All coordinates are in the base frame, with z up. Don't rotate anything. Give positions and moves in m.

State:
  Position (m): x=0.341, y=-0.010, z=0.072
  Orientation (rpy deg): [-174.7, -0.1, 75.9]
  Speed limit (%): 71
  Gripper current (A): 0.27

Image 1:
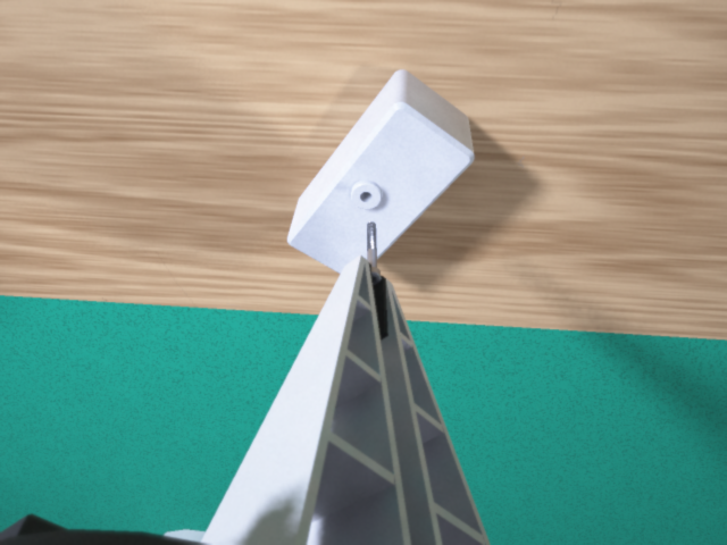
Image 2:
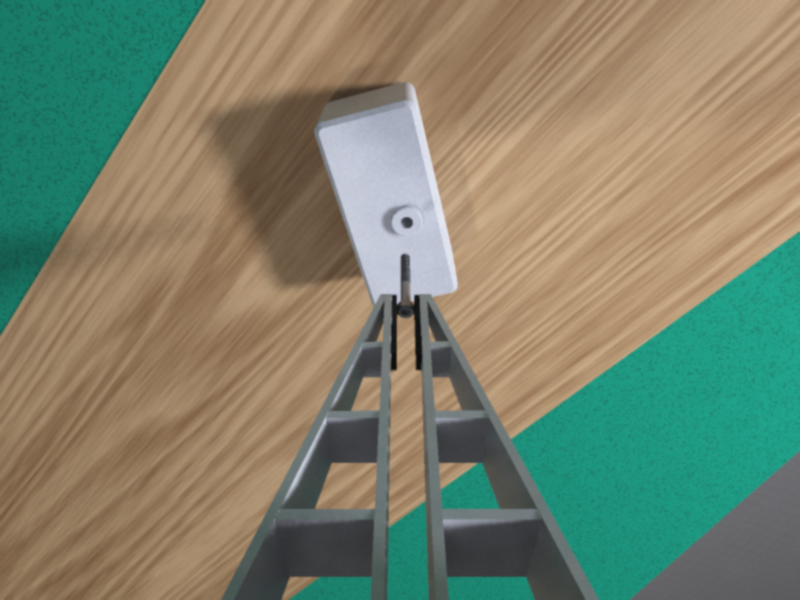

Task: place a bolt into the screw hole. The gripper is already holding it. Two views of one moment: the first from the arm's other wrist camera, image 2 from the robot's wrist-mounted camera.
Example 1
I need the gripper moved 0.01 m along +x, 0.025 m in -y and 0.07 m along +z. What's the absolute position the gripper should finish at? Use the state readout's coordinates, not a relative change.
x=0.351, y=-0.035, z=0.142
